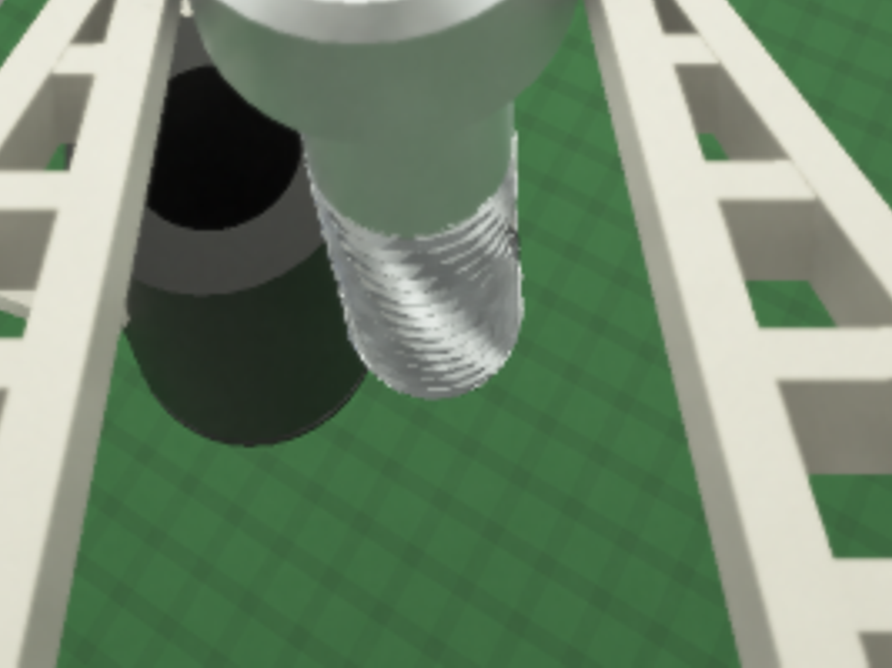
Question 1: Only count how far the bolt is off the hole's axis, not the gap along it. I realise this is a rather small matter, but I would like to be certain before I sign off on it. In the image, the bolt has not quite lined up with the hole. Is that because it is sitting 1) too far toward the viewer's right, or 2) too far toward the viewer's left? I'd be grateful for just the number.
1
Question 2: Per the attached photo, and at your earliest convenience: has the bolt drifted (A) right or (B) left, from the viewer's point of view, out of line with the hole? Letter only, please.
A
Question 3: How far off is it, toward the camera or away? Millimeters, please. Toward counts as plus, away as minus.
+20.1 mm
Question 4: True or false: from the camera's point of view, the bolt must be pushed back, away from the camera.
True
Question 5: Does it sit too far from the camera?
No.
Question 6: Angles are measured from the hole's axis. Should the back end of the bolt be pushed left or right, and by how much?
Right, 2°
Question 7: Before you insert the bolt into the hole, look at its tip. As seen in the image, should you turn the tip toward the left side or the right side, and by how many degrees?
The left side, 2 degrees
